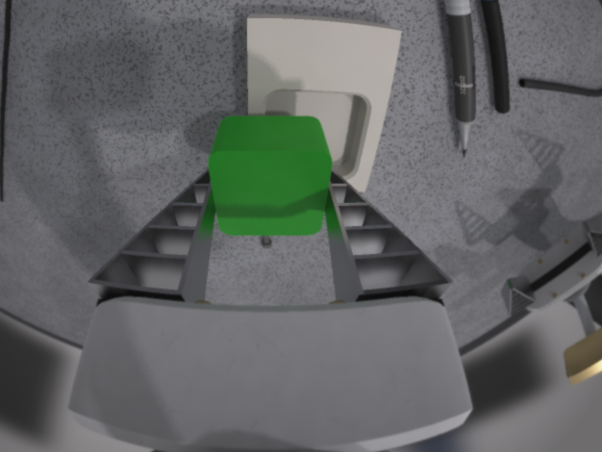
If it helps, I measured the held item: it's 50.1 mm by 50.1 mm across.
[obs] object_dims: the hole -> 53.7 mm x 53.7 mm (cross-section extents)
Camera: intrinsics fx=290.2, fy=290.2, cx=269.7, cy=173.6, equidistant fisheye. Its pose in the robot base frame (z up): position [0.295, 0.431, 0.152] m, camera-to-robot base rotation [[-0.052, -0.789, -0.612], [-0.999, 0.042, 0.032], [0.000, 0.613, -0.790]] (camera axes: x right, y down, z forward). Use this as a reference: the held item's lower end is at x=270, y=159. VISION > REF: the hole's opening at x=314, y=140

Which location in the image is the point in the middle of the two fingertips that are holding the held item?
x=270, y=171

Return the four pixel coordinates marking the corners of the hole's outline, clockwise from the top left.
x=265, y=92, x=370, y=97, x=352, y=179, x=264, y=178

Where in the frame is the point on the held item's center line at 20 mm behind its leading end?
x=270, y=183

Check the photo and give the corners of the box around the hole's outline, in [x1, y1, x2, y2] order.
[264, 92, 370, 179]

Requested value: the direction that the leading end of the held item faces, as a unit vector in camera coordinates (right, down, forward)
[0.00, -0.61, 0.79]

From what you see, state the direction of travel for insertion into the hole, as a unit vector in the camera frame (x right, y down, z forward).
[0.00, -0.61, 0.79]

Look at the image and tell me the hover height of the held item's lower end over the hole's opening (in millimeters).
10.7

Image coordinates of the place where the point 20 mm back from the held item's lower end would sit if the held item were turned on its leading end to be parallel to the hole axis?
x=270, y=183

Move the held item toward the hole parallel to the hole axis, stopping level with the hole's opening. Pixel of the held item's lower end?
x=270, y=148

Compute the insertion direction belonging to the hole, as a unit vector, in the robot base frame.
[0.00, 0.00, -1.00]

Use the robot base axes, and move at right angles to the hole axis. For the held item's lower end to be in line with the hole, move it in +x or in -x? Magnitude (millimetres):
4.0 mm +x

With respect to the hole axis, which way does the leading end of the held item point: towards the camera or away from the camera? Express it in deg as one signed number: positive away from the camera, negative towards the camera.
0

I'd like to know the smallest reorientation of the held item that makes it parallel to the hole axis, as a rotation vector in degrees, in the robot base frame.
[0, 0, 0]

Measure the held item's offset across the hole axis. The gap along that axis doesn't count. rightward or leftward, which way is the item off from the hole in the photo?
leftward

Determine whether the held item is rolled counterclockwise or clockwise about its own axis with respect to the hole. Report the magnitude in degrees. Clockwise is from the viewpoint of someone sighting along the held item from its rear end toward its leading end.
1 degree counterclockwise

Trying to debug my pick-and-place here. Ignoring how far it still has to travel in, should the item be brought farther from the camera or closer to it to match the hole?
Closer

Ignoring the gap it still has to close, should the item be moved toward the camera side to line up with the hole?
Yes

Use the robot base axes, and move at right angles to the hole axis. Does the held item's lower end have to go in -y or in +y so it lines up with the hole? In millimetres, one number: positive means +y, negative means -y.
-24.3
